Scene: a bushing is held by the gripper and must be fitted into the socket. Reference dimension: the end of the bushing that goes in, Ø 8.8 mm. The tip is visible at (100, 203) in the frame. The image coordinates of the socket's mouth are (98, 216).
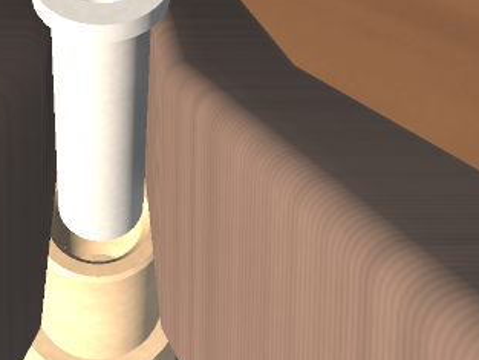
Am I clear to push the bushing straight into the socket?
Yes. It's lined up and straight, so push it straight in.
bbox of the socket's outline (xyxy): [53, 178, 142, 256]
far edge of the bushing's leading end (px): (100, 167)
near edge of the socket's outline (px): (98, 256)
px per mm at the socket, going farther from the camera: 8.4
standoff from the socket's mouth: 2.3 mm
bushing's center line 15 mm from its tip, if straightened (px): (100, 107)
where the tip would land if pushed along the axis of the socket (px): (100, 216)
